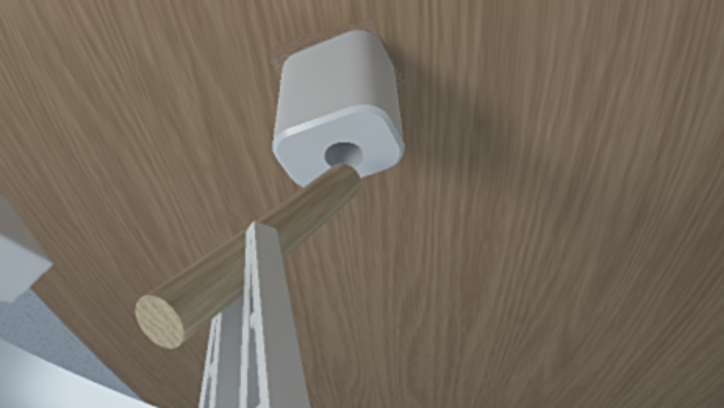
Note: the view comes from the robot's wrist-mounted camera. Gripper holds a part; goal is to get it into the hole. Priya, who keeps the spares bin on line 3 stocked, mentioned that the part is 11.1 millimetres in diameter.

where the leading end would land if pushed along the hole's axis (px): (343, 153)
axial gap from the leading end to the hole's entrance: 12.2 mm
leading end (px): (343, 181)
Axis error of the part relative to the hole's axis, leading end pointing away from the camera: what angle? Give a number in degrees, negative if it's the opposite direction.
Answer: 26
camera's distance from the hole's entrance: 18.9 cm
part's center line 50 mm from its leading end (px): (256, 250)
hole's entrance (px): (343, 156)
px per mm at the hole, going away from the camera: 2.3
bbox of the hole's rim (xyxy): [324, 141, 363, 170]
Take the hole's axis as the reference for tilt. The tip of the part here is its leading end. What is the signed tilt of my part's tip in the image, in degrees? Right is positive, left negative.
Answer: 23°
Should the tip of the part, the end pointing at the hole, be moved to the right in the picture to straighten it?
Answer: No
